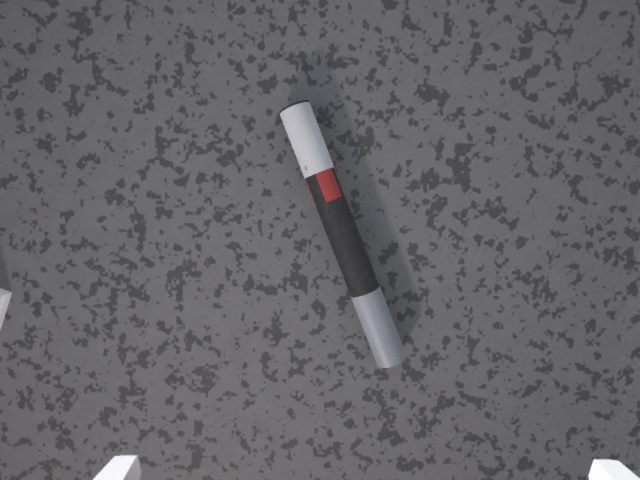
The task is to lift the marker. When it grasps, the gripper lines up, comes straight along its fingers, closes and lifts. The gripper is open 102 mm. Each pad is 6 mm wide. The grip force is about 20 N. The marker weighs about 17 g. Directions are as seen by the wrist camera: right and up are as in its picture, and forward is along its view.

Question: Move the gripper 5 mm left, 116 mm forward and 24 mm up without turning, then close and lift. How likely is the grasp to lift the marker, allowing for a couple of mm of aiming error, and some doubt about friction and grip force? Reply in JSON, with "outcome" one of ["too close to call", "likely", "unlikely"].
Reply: {"outcome": "too close to call"}

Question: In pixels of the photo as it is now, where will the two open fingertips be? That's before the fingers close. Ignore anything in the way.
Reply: [229, 292] and [429, 293]

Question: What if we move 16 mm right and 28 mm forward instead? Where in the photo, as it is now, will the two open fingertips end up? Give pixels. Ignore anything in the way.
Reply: [234, 412] and [580, 414]

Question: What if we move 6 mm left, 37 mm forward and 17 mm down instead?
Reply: [173, 453] and [495, 456]

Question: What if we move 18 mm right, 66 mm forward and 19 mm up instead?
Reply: [261, 322] and [525, 324]

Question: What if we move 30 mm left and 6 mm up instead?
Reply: [6, 436] and [457, 440]

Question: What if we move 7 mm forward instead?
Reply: [152, 446] and [572, 450]

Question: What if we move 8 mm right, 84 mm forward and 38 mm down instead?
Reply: [243, 445] and [480, 447]
